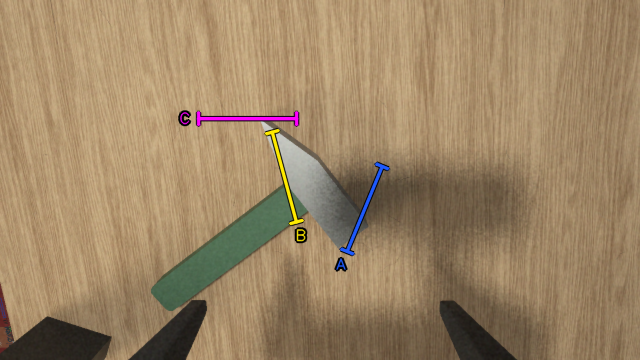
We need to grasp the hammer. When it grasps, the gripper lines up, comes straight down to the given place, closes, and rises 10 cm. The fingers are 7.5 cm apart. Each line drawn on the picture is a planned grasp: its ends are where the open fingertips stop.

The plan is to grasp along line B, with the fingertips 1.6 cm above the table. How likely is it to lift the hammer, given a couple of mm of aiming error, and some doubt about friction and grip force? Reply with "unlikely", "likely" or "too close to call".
unlikely
